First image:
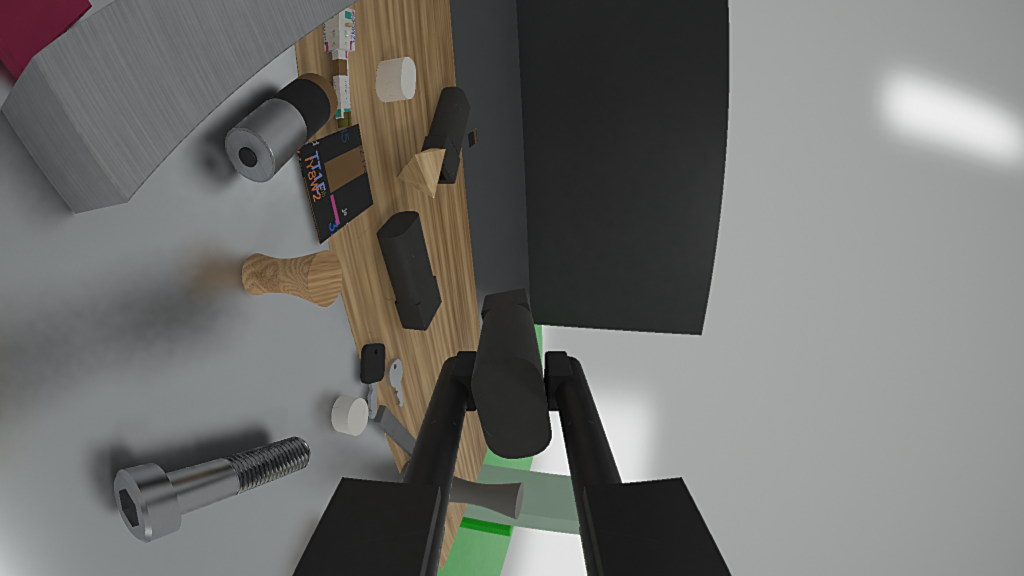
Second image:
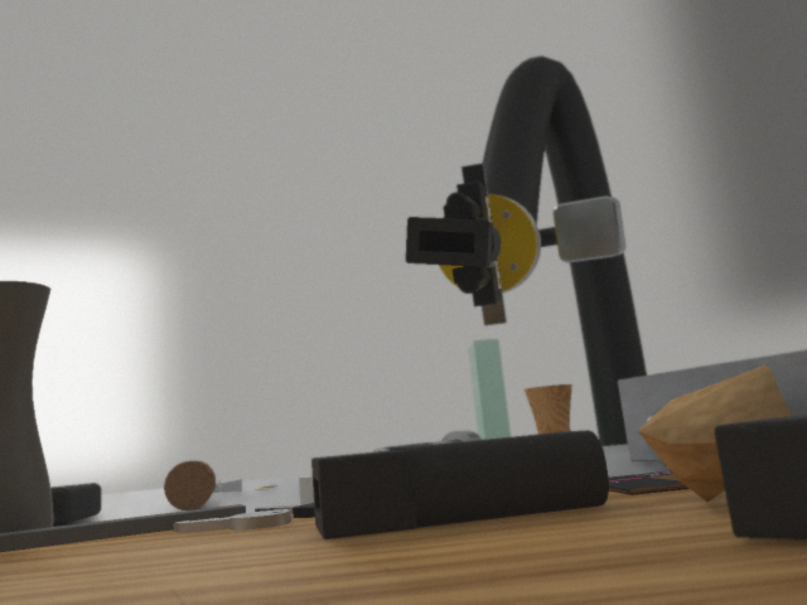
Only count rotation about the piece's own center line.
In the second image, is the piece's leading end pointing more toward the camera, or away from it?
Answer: Toward
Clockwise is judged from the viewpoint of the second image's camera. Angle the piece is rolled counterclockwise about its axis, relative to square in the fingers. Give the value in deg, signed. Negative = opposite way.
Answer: -11
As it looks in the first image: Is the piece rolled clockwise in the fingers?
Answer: No
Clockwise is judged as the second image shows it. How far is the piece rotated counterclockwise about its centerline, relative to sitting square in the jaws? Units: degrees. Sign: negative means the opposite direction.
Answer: -11
